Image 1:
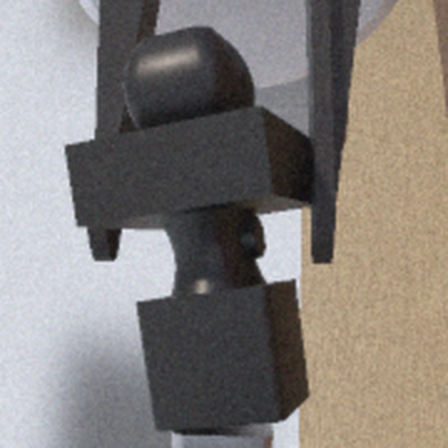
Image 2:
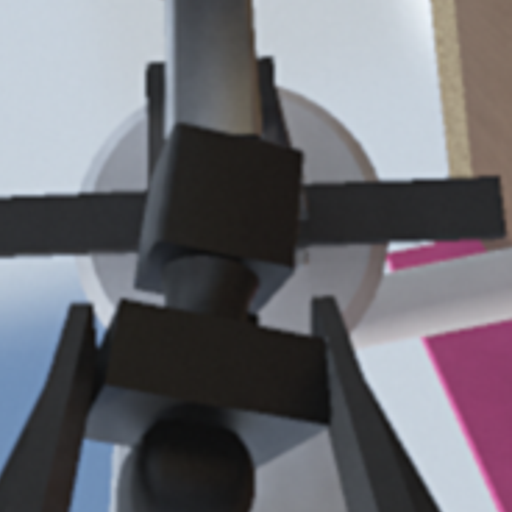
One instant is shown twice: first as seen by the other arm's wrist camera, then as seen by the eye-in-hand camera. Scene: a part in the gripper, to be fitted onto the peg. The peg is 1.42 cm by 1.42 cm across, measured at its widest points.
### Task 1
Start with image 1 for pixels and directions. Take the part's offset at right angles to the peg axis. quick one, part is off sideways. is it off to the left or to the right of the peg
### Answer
to the right

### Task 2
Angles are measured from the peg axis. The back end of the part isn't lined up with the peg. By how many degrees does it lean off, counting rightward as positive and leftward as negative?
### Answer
-8°
